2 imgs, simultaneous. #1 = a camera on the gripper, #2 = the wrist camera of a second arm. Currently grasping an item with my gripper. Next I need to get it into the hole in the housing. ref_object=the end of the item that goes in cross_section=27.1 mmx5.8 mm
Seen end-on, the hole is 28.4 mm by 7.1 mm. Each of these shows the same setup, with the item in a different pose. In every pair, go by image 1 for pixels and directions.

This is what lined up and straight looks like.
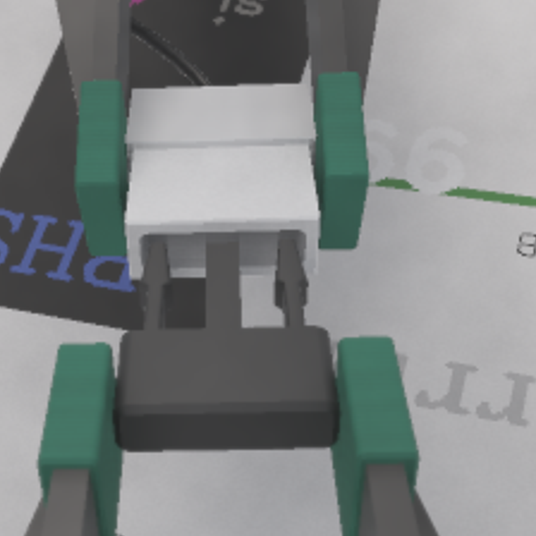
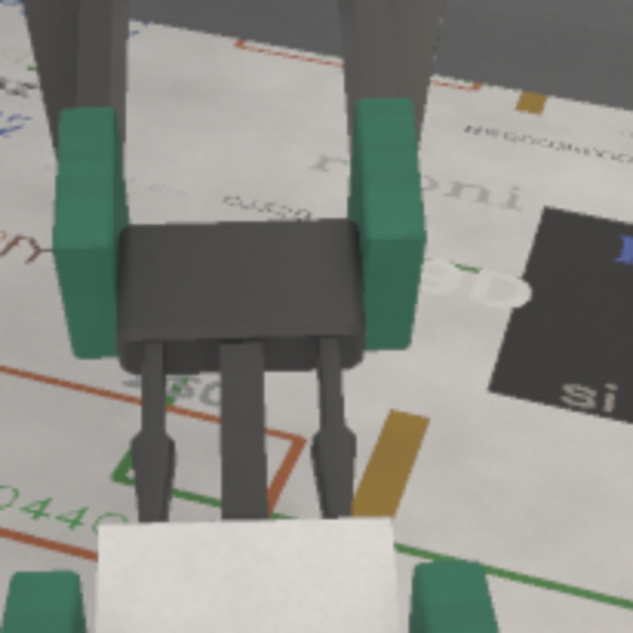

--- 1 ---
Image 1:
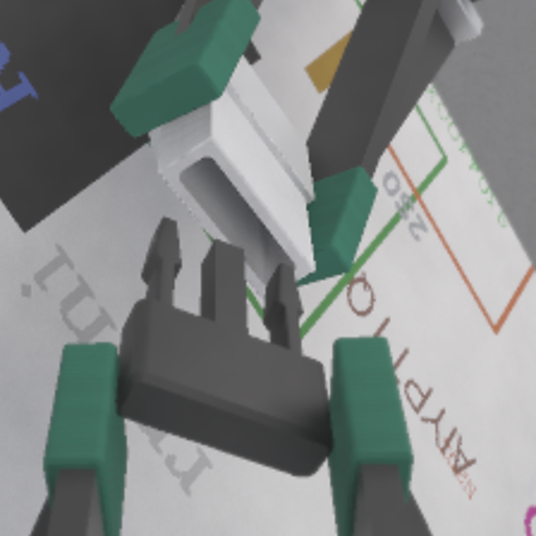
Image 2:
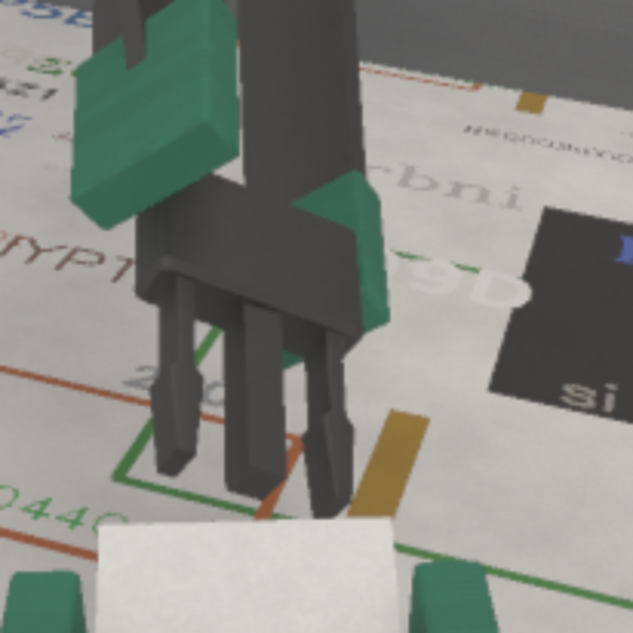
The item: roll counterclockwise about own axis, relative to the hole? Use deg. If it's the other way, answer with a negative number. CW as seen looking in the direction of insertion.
29.9
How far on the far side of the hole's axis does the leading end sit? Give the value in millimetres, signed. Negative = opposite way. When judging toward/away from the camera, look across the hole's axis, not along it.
0.3
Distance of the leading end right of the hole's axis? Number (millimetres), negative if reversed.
-3.1
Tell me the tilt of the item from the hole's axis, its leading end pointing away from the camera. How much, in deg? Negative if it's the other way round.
0.0
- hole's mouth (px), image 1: (239, 223)
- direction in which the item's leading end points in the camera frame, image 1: [0.02, -0.65, 0.76]

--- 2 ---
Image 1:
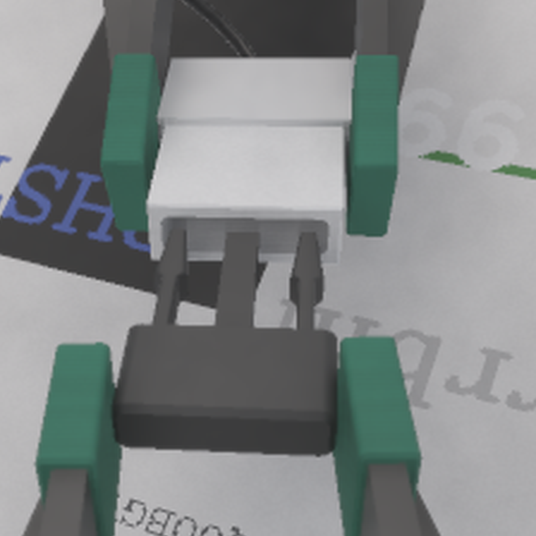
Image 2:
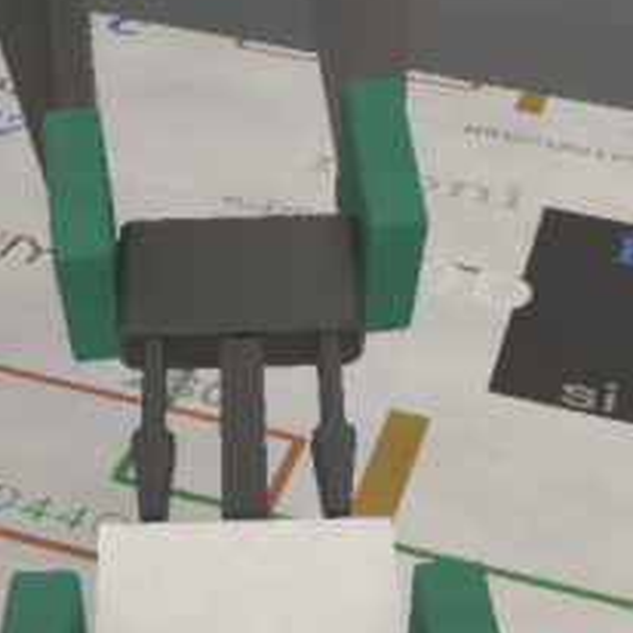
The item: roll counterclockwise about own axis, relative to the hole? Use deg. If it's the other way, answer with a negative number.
0.0
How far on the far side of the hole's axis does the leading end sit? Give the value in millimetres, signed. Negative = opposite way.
0.0
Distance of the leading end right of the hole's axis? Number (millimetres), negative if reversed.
0.0
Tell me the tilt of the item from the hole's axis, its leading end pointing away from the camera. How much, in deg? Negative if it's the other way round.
0.1
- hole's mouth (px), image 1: (244, 235)
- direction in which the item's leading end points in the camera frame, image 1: [0.11, -0.70, 0.71]

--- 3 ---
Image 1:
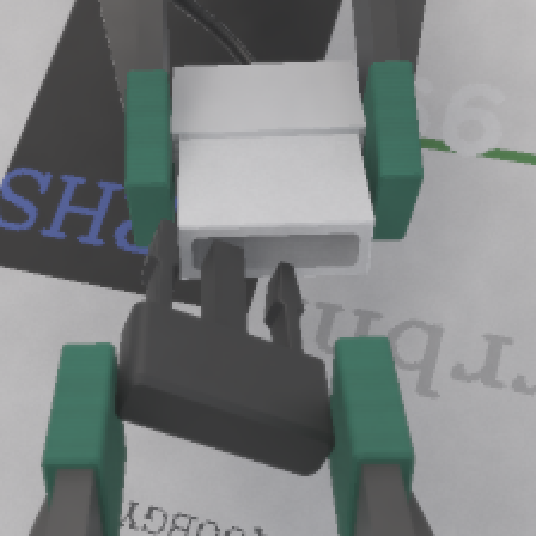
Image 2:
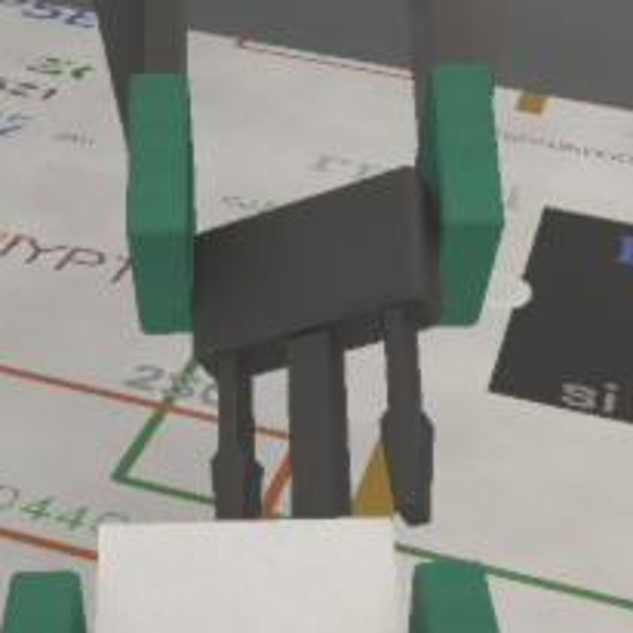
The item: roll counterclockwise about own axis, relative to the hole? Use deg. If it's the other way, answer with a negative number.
-24.3
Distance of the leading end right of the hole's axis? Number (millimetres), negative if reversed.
-9.0
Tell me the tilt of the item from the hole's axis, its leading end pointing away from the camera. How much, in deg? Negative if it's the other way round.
6.1
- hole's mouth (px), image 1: (275, 252)
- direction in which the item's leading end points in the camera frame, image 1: [0.02, -0.65, 0.76]

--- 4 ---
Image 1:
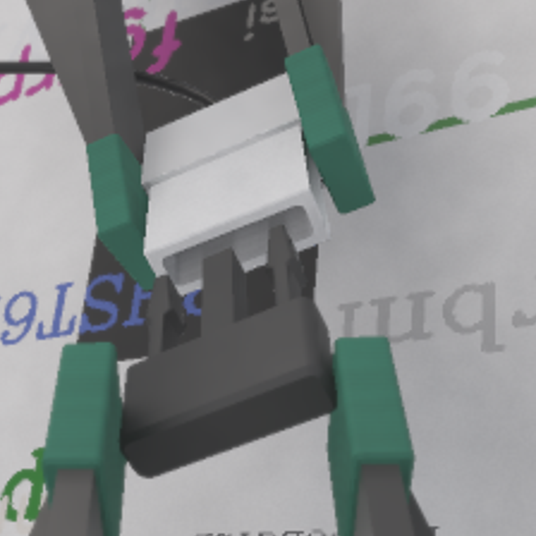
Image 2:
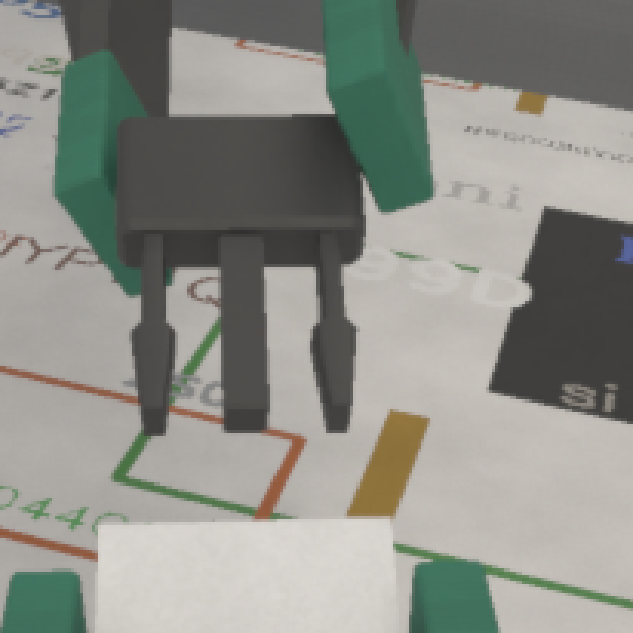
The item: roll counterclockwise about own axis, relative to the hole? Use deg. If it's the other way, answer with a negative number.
1.9
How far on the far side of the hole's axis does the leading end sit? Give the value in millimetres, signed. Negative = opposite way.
-4.6
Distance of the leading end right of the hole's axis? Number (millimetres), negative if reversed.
-2.3
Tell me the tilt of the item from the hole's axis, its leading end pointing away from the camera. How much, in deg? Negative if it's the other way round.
1.6
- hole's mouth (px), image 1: (236, 247)
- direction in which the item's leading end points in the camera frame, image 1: [0.03, -0.61, 0.79]
